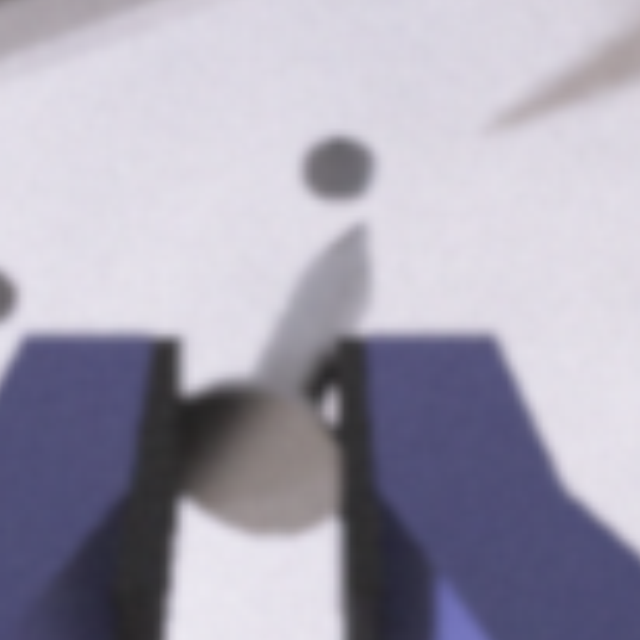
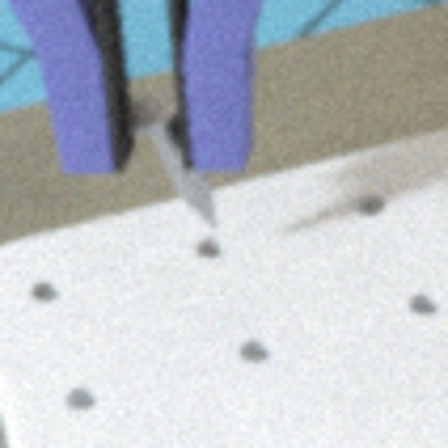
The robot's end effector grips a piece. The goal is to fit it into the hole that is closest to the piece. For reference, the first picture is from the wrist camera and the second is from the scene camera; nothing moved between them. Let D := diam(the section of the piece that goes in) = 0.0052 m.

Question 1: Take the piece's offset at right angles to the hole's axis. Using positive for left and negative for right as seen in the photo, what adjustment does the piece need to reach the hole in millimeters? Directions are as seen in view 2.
+1 mm
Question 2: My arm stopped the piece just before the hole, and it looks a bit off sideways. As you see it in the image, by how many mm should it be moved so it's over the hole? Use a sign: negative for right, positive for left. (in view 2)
+1 mm
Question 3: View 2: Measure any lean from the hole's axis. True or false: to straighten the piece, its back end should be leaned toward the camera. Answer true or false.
true
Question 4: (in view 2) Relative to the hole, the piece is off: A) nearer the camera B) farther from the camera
A
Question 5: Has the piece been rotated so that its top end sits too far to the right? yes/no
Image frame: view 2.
no
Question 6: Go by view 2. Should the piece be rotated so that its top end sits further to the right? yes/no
yes
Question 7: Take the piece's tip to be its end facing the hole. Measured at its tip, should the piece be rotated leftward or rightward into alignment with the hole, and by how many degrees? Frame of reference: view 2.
Leftward, 16°
